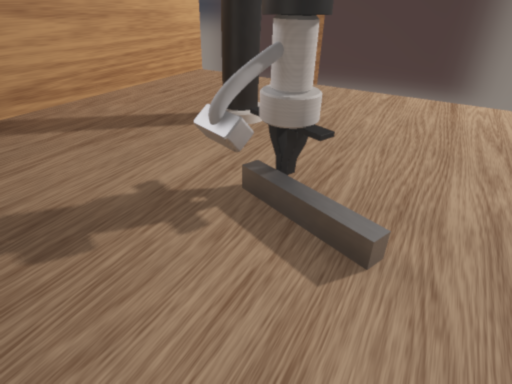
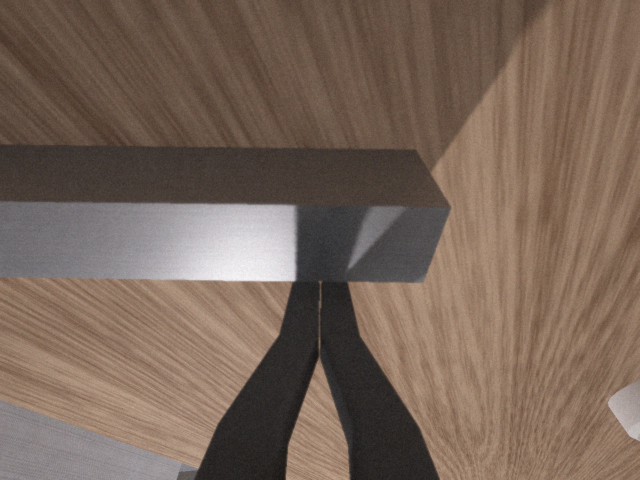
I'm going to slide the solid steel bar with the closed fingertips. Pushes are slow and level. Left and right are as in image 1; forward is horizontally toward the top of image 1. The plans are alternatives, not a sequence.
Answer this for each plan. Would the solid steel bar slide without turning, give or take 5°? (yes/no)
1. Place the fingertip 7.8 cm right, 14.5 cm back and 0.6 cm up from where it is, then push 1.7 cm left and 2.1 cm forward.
yes
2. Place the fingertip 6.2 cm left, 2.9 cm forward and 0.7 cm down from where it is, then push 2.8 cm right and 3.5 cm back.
yes
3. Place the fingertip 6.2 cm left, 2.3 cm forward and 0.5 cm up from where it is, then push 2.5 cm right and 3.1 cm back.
yes
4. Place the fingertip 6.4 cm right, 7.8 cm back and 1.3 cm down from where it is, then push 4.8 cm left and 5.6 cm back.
no
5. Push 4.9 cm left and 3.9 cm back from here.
no
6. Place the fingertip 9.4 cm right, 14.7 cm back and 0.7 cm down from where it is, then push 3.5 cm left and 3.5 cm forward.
yes
